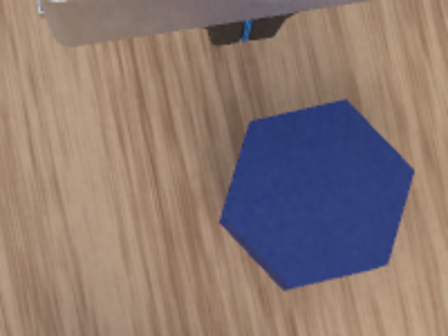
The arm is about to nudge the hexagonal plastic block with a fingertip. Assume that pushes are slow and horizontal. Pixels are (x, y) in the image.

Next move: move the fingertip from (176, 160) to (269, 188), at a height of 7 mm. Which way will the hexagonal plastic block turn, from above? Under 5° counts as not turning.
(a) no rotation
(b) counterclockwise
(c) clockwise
a

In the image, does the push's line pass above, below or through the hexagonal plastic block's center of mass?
Through it

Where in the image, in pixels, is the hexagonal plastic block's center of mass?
(314, 197)

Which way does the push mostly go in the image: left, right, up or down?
right
